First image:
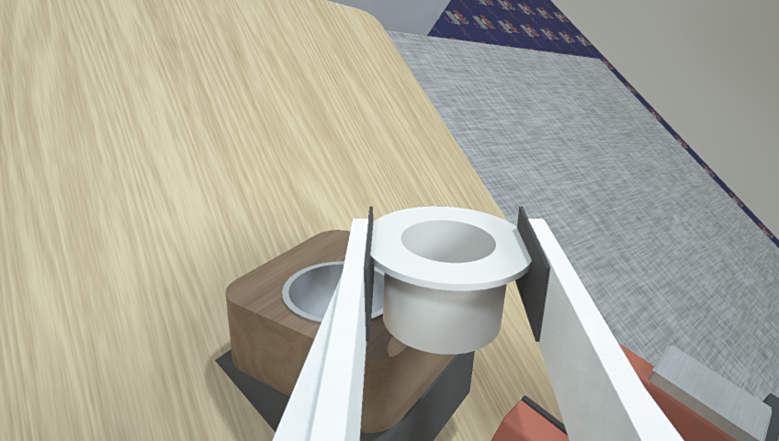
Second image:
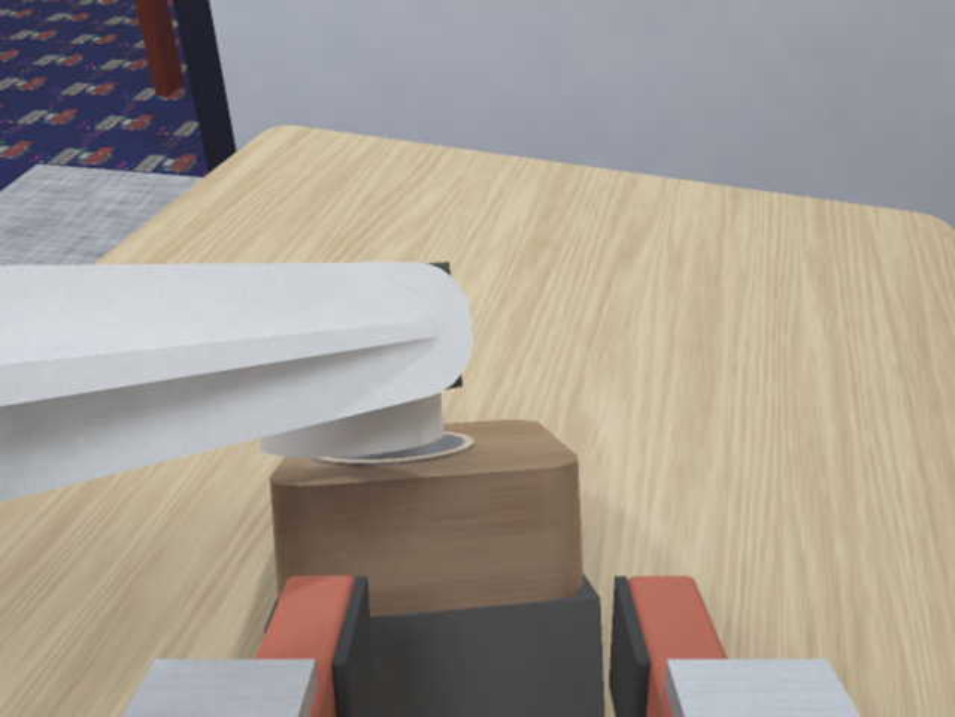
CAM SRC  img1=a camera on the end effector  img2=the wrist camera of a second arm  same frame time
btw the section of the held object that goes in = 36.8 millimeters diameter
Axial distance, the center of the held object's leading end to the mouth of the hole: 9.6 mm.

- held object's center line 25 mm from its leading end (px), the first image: (447, 246)

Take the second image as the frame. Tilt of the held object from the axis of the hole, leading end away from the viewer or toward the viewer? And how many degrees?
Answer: 0 deg
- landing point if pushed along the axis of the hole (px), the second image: (356, 485)
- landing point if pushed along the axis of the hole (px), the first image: (439, 342)
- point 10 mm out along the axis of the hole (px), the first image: (341, 265)
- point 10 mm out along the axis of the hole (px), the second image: (390, 407)

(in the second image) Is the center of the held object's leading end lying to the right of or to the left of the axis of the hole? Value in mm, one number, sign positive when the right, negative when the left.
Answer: -8.8

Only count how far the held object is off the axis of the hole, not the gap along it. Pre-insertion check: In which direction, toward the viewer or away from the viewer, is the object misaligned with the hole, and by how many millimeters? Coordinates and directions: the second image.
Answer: Toward the viewer, 44.2 mm

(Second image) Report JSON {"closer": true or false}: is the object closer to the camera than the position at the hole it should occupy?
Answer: {"closer": true}
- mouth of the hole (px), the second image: (392, 445)
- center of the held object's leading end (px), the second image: (353, 439)
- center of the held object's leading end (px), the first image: (441, 317)

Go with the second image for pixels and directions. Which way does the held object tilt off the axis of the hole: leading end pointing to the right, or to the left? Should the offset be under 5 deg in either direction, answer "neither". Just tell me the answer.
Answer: neither

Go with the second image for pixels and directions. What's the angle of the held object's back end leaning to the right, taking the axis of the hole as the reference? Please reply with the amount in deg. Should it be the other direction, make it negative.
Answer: 0
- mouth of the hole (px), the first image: (341, 289)
